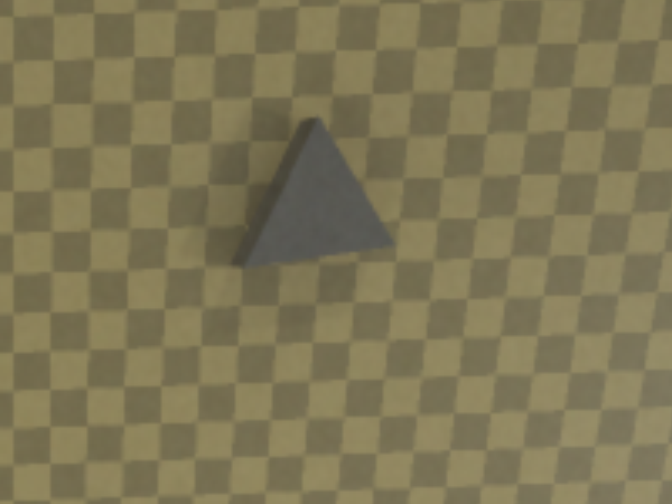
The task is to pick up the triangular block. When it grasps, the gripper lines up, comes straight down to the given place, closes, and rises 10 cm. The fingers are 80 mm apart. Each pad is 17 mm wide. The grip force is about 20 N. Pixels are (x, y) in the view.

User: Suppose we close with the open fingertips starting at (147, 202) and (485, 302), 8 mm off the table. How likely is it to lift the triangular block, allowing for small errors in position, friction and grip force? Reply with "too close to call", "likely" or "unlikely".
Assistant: likely
